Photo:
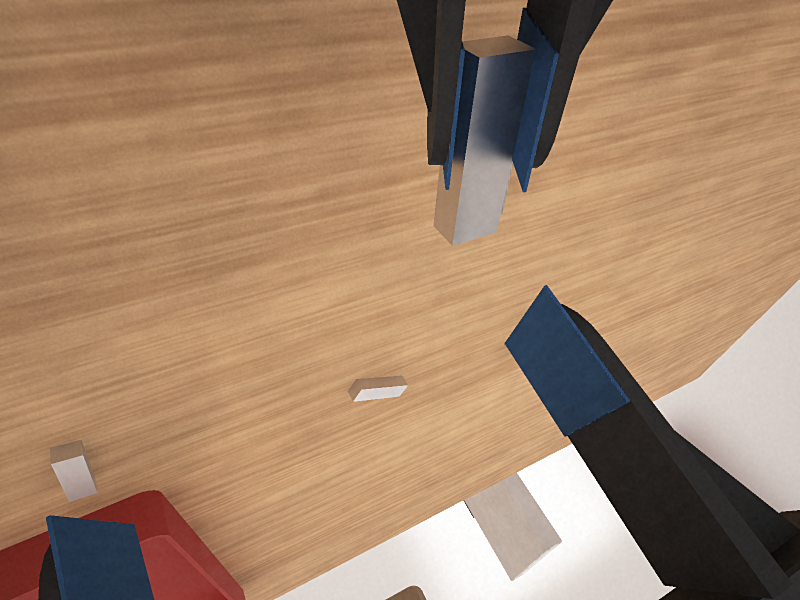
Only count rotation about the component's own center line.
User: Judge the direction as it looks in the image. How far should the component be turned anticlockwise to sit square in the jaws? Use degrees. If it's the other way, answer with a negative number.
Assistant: -28
